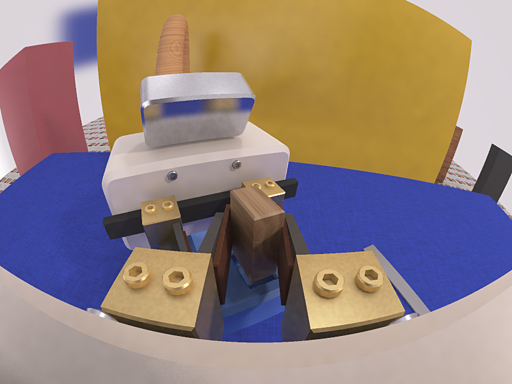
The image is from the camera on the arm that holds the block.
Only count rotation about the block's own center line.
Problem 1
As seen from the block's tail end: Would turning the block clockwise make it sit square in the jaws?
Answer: Yes

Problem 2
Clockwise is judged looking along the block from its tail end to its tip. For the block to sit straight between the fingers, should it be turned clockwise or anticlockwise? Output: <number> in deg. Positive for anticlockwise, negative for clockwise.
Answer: -27
